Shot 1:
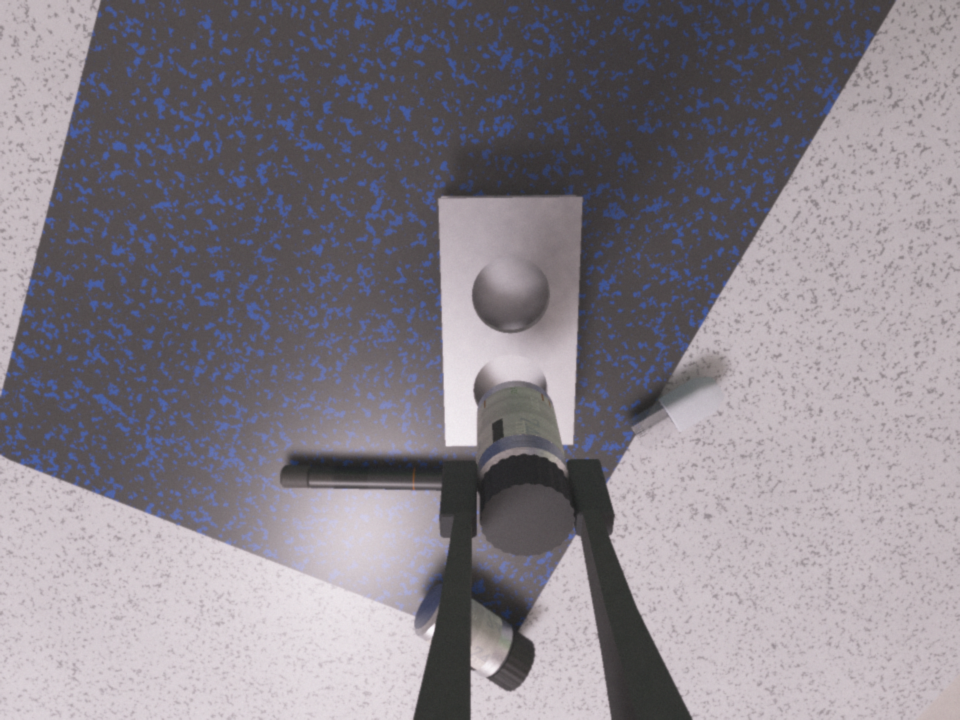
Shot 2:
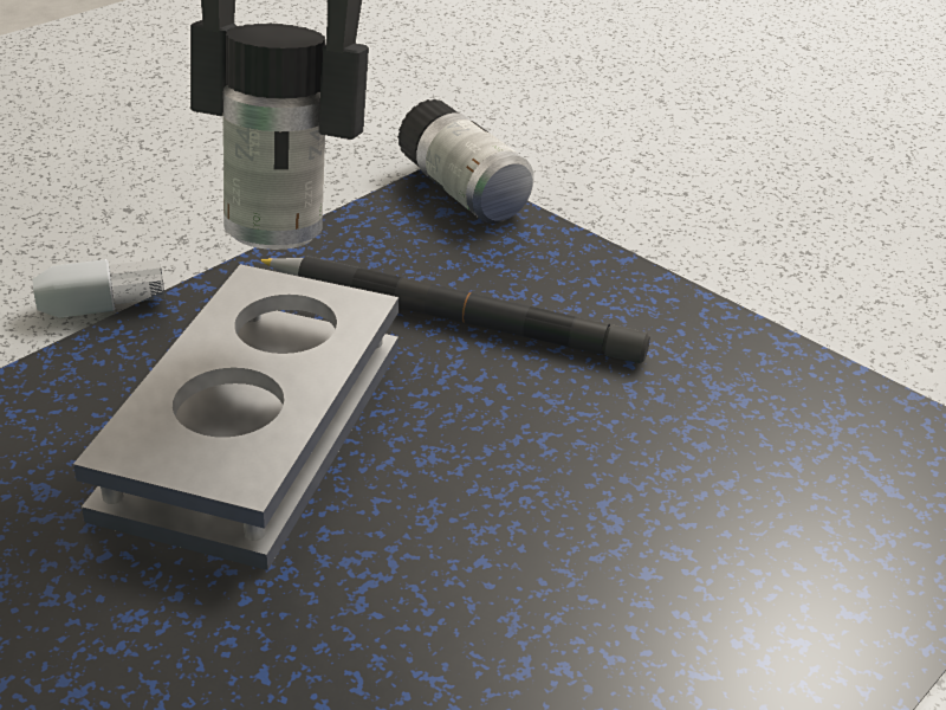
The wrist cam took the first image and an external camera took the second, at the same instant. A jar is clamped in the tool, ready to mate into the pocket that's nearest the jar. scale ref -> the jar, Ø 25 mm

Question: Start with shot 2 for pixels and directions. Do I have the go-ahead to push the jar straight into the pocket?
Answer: No. Swing the jar's tail end 4° left and 9° toward the camera, pivoting on its leading end. Shift the jar 0.0020 m right and 0.0042 m away from the camera. Then push it straight in.
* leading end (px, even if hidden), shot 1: (515, 411)
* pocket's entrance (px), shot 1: (510, 390)
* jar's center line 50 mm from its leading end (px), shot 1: (527, 517)
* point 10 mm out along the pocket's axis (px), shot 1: (511, 400)
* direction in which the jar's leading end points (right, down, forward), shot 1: [-0.01, -0.46, 0.89]
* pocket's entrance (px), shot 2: (285, 323)
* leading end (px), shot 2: (273, 233)
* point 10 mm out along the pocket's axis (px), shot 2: (284, 293)
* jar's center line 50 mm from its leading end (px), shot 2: (275, 40)
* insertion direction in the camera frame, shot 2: [-0.04, 0.80, 0.60]
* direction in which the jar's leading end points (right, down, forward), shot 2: [-0.08, 0.89, 0.46]
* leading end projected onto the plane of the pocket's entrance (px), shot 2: (279, 332)
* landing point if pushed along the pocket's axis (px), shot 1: (510, 378)
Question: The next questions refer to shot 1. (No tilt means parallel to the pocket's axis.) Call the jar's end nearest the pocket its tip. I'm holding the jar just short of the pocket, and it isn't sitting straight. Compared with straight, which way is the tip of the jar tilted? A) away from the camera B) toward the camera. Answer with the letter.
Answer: B
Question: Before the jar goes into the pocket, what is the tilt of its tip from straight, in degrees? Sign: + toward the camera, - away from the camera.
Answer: +10°
